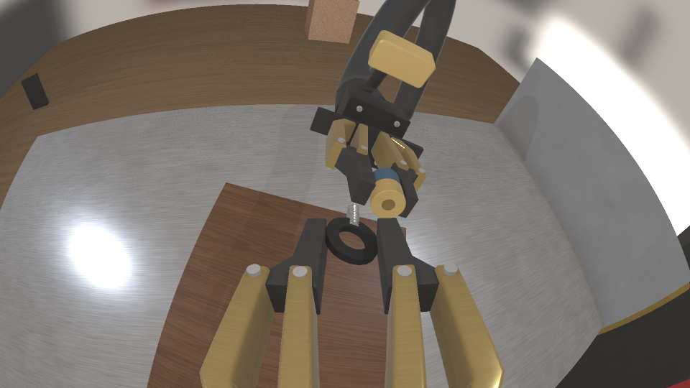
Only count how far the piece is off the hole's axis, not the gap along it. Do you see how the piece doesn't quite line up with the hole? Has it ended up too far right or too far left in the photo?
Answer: It's ended up too far left.

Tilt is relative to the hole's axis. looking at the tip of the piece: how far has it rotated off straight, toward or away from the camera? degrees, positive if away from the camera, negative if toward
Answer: +2°

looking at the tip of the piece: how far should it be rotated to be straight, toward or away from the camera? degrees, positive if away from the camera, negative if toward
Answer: -2°

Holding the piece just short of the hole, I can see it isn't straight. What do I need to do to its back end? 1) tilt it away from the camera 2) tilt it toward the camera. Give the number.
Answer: 1

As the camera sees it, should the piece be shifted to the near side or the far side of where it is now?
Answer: the far side

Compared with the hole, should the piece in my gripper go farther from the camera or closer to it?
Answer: It should go farther from the camera.
